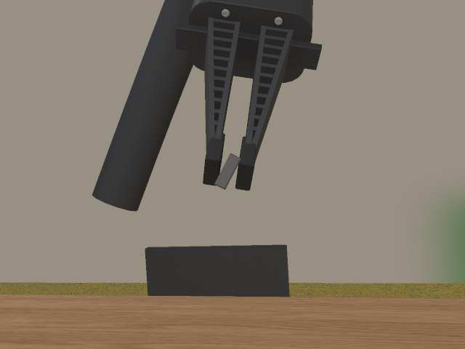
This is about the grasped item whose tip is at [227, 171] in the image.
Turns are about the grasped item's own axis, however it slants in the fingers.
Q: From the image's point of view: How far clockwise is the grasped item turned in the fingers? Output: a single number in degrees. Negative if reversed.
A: 19
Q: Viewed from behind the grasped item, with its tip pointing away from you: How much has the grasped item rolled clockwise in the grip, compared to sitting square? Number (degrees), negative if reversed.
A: -19
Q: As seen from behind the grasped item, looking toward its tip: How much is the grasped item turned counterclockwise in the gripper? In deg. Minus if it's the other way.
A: 19
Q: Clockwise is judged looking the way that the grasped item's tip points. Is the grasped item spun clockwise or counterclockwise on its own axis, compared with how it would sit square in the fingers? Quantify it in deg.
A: 19 degrees counterclockwise
